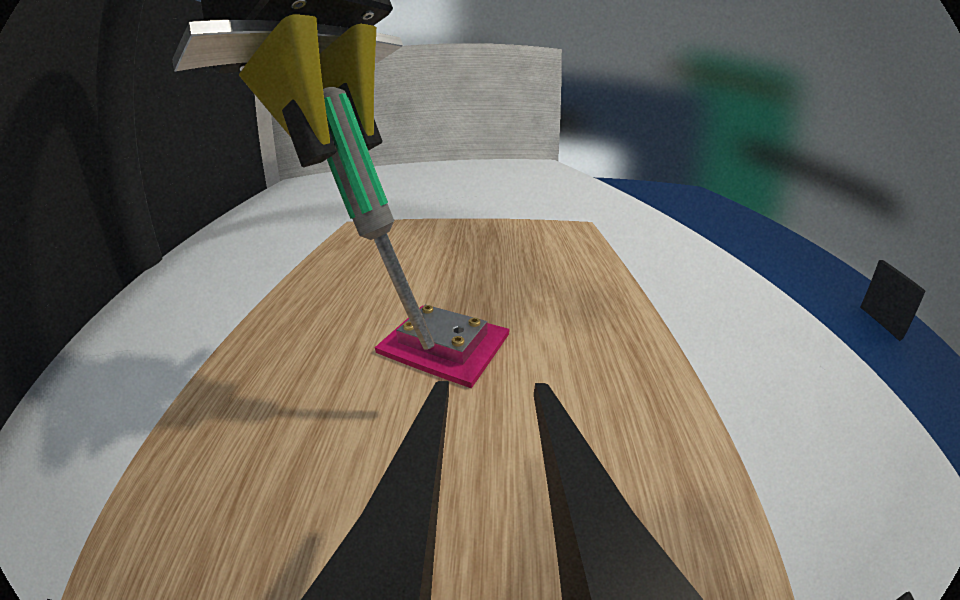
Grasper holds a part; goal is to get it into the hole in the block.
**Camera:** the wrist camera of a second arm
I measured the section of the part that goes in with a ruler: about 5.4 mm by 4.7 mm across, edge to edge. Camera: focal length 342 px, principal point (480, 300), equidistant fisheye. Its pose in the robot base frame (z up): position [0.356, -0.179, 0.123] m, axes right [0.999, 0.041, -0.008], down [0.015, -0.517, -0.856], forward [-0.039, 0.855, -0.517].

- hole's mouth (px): (458, 329)
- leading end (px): (429, 346)
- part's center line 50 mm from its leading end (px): (378, 233)
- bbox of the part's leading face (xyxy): [424, 343, 434, 349]
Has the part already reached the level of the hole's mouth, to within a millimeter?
no
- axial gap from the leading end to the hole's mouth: 22.2 mm
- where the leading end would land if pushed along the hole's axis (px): (434, 384)
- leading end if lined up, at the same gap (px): (456, 294)
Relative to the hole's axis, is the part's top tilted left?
yes
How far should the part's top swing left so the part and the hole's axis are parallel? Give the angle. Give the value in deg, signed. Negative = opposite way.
-17
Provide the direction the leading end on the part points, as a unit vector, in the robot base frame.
[0.33, -0.13, -0.94]
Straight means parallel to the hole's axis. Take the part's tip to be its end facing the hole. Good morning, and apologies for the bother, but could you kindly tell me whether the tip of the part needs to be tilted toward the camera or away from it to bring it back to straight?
Away
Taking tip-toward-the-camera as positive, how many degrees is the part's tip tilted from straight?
11 degrees
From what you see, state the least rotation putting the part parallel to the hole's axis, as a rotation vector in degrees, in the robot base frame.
[8, 19, 0]
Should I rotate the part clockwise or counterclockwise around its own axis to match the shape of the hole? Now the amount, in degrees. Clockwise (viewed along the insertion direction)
Unclear from this view: probably between 33 deg clockwise and 2 deg counterclockwise. I'd look again from closer, or from another side.
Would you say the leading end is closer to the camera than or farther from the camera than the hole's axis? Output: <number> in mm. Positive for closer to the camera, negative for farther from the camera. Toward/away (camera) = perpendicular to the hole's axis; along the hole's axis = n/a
40.7
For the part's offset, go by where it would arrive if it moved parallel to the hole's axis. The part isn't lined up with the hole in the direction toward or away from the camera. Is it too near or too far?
Too near
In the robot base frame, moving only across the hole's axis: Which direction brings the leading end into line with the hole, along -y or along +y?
+y
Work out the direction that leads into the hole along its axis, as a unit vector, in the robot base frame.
[0.00, 0.00, -1.00]
